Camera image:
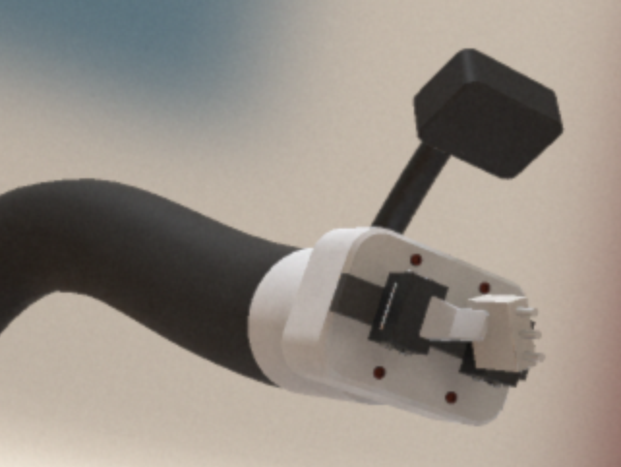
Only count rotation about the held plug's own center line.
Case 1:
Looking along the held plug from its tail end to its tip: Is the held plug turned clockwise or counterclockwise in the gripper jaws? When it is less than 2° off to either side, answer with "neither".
Clockwise
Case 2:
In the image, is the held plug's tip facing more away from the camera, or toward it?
Toward
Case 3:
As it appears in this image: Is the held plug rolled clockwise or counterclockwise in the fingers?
Counterclockwise
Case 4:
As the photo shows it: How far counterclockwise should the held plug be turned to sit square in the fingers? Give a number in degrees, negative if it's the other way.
-31
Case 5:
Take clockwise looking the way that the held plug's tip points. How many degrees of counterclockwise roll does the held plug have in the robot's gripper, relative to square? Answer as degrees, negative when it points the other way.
-31
